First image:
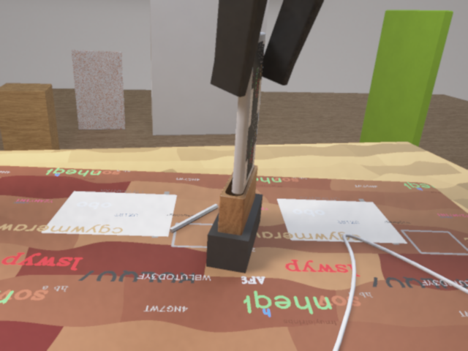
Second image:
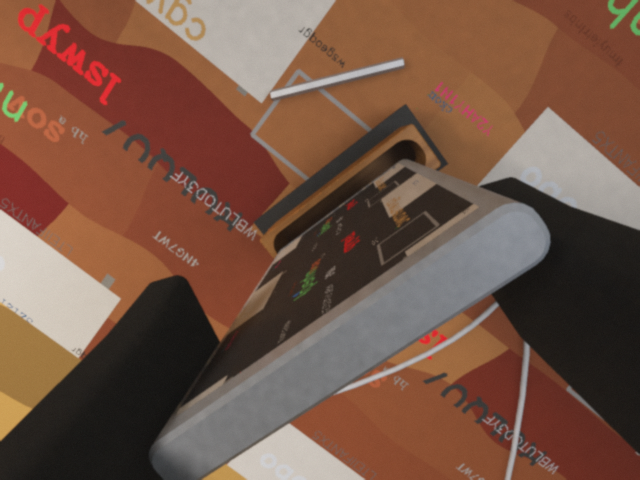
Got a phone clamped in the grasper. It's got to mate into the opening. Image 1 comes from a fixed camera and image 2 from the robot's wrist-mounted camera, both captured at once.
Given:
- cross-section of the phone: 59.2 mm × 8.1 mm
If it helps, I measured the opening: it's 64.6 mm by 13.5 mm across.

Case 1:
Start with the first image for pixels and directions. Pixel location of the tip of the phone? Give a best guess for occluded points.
[243, 178]

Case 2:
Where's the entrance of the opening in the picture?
[240, 178]

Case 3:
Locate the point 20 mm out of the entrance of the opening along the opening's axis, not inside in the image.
[242, 154]

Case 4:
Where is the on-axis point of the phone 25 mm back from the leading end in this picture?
[246, 148]

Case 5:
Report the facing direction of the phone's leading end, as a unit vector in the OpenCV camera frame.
[-0.06, 0.92, 0.39]

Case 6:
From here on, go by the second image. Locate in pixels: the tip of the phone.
[345, 215]

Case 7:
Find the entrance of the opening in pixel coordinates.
[347, 203]

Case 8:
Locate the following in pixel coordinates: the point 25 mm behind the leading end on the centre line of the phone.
[343, 229]

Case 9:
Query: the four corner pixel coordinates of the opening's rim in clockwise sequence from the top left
[267, 241], [410, 132], [432, 164], [289, 268]

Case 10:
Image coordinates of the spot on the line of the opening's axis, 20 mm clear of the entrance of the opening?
[346, 212]

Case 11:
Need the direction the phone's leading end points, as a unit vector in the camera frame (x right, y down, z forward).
[0.08, -0.23, 0.97]

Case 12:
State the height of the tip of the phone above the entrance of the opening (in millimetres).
2

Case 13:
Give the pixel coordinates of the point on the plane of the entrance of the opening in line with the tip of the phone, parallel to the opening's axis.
[345, 214]

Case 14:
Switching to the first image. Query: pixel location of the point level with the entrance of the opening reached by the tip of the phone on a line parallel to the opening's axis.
[243, 180]

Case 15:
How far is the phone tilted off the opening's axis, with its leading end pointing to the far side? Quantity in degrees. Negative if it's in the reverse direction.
0

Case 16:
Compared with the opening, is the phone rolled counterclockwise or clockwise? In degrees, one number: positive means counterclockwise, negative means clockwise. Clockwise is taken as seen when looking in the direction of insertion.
0

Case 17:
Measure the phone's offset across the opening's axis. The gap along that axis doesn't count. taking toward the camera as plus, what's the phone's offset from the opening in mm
+3 mm

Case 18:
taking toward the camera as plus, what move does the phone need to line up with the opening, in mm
-3 mm

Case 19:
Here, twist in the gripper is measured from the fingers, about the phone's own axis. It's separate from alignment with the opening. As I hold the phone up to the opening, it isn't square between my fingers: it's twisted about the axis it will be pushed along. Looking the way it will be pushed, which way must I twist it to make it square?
Clockwise

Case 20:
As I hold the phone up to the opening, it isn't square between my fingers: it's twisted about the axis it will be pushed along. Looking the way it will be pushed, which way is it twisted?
Counterclockwise

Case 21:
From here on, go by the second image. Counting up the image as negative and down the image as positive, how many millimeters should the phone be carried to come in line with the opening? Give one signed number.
-4 mm
